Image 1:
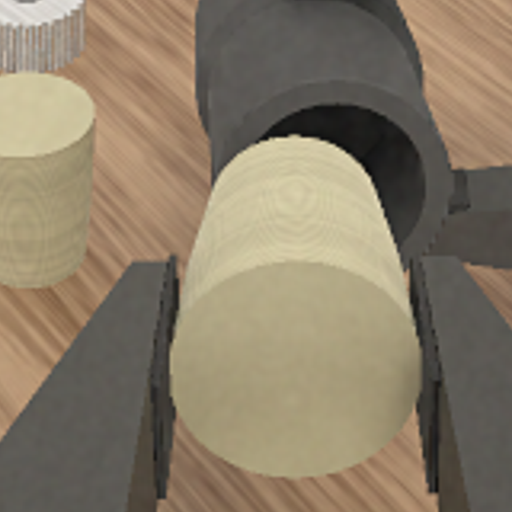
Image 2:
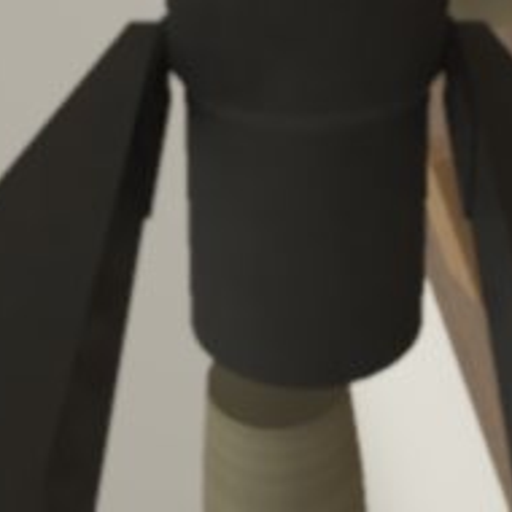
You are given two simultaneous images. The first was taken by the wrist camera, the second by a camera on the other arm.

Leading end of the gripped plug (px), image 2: (277, 376)
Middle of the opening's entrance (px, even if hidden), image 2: (307, 314)
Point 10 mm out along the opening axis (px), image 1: (340, 225)
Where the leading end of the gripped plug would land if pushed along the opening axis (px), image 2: (277, 290)

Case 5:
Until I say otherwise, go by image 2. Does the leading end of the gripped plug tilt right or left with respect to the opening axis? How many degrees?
Left, 2 deg

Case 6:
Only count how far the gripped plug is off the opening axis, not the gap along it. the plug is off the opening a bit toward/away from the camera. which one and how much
away, 5 mm

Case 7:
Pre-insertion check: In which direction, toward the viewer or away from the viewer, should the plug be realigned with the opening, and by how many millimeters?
Toward the viewer, 5 mm
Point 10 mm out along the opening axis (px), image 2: (307, 380)
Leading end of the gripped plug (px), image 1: (293, 213)
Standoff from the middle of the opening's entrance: 13 mm

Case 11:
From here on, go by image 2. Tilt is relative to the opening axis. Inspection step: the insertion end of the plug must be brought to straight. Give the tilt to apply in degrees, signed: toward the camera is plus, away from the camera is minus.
-4°

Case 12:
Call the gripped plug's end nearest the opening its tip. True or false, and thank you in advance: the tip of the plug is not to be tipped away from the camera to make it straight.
False
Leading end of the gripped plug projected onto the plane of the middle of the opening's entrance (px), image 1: (286, 167)
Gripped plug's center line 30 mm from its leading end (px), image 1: (295, 358)
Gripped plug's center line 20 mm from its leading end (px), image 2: (284, 491)
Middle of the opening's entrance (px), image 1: (333, 191)
